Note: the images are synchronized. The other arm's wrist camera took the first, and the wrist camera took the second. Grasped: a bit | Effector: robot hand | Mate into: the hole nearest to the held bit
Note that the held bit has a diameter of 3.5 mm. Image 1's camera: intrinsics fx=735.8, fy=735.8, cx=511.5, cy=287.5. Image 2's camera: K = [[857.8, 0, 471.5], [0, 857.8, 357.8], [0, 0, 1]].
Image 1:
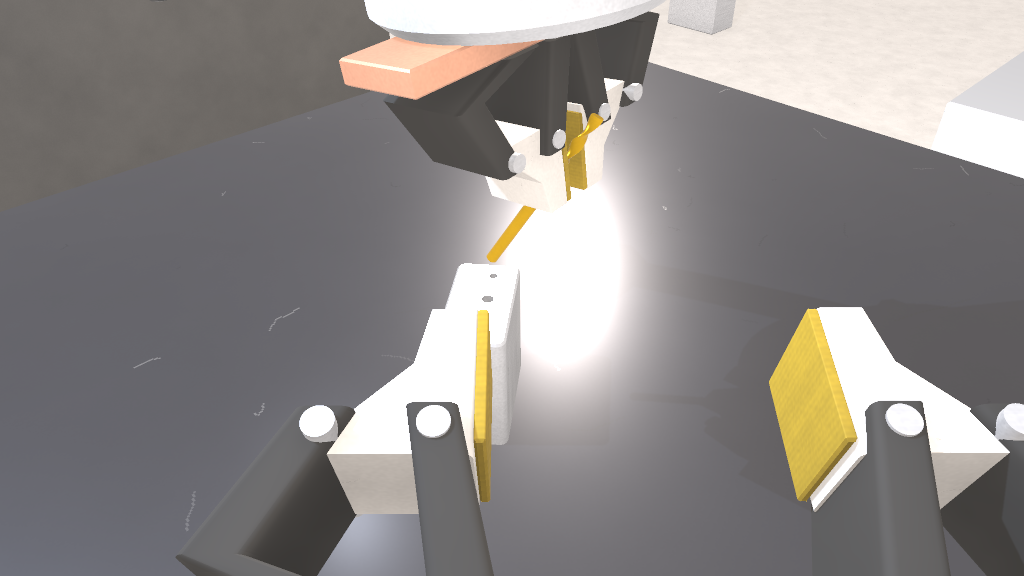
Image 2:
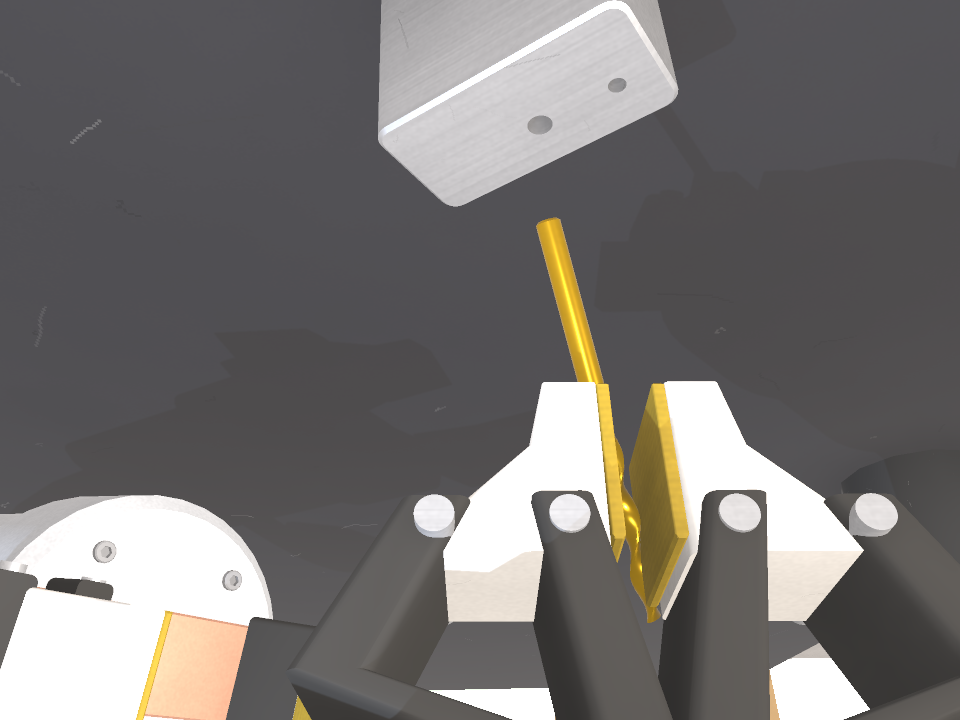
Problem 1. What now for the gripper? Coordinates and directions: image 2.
Tilt the bit's tail end 9 degrees left and 30 degrees closer to the camera, pivoting on its leading end. Shift the bit 2 mm closer to the camera. Then push it straight in.
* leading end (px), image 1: (491, 258)
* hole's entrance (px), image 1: (487, 299)
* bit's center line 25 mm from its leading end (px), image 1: (533, 202)
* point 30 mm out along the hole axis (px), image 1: (484, 216)
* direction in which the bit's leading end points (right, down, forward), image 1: [-0.49, 0.60, 0.63]
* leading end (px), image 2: (547, 220)
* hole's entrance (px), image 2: (539, 125)
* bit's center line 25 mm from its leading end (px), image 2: (594, 394)
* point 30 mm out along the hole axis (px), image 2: (558, 291)
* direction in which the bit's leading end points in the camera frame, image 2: [-0.25, -0.97, 0.03]
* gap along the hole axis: 16 mm
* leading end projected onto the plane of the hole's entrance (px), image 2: (538, 136)
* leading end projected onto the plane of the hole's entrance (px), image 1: (492, 301)

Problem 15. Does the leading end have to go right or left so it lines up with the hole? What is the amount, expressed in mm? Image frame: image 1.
2 mm left

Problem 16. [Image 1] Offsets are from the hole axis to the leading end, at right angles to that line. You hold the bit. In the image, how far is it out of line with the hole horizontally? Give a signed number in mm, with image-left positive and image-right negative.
-2 mm
